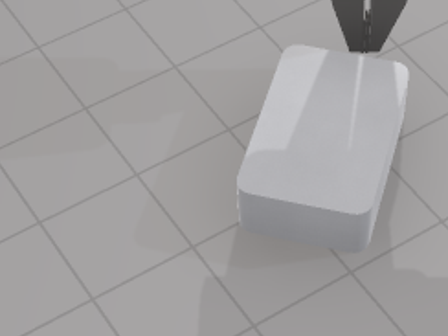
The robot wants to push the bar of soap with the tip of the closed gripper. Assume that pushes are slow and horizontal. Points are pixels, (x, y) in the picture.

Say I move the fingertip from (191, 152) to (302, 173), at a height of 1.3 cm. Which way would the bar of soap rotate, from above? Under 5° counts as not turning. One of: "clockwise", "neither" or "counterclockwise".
counterclockwise
